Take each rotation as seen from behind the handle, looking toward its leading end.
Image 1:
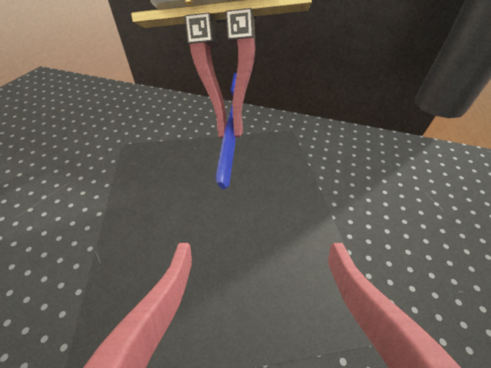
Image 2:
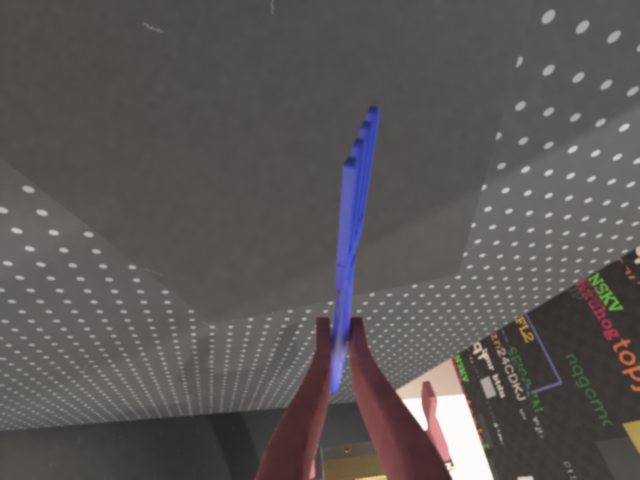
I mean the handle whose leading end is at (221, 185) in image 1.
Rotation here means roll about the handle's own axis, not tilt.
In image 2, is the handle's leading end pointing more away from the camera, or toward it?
away
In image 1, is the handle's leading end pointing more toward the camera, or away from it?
toward
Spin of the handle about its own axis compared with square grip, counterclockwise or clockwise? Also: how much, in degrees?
clockwise, 18°
